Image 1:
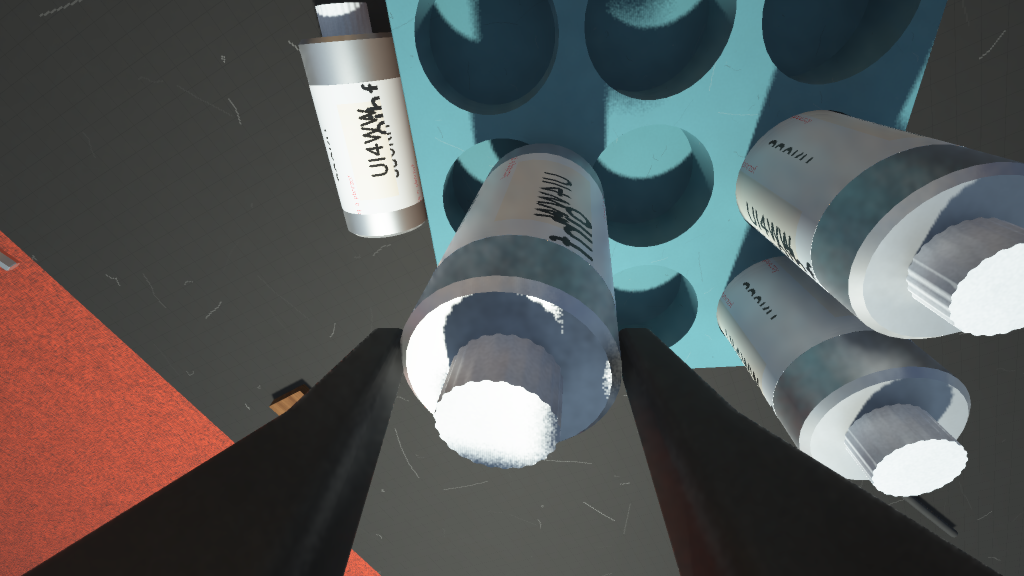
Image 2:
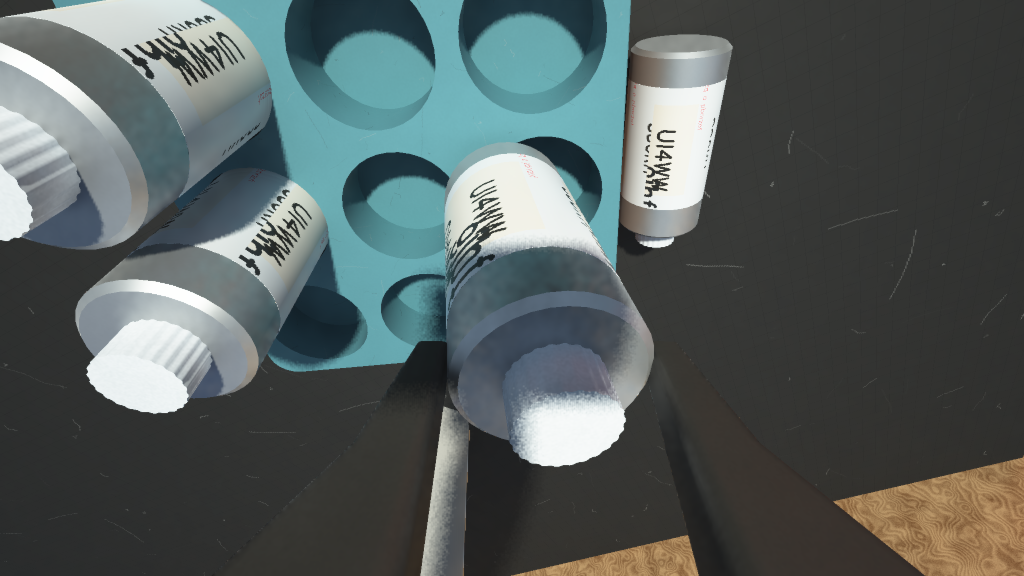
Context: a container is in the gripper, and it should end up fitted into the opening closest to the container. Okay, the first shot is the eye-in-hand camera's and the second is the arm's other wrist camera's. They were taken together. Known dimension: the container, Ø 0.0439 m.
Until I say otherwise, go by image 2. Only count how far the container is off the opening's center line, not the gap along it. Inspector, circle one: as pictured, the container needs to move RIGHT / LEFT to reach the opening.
Right
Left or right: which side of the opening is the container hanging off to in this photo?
left
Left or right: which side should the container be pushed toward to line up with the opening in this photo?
right
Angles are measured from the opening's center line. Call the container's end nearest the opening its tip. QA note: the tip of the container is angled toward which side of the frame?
Left
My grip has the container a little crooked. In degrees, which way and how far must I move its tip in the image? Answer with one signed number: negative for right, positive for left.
-6°
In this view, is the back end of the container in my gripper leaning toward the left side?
No
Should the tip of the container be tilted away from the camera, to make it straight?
No
